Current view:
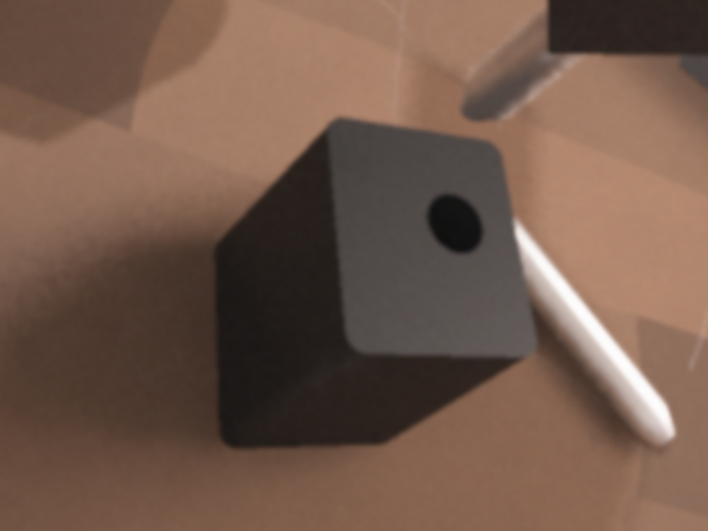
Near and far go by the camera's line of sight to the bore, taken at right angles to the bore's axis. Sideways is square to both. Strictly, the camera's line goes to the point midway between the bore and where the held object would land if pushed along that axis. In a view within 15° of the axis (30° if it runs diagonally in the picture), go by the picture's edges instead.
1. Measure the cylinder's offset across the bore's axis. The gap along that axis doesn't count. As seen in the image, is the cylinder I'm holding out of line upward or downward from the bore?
upward
